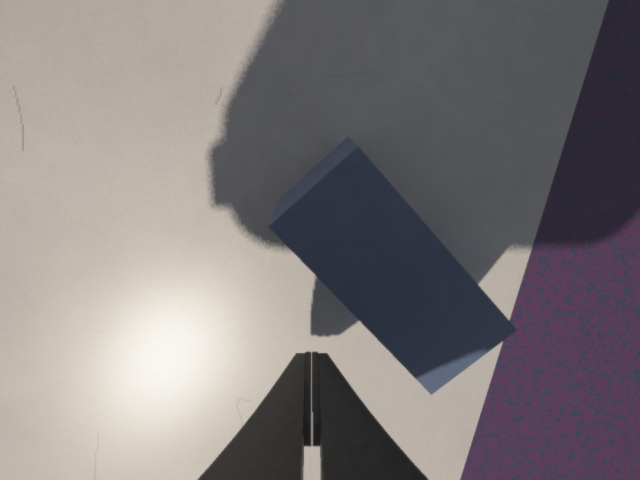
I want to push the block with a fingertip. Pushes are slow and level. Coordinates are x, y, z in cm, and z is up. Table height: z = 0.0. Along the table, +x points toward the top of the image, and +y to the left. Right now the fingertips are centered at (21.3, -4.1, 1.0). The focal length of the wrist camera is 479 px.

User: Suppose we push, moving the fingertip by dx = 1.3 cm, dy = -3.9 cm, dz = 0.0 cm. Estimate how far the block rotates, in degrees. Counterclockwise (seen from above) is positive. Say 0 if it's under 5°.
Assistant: 33
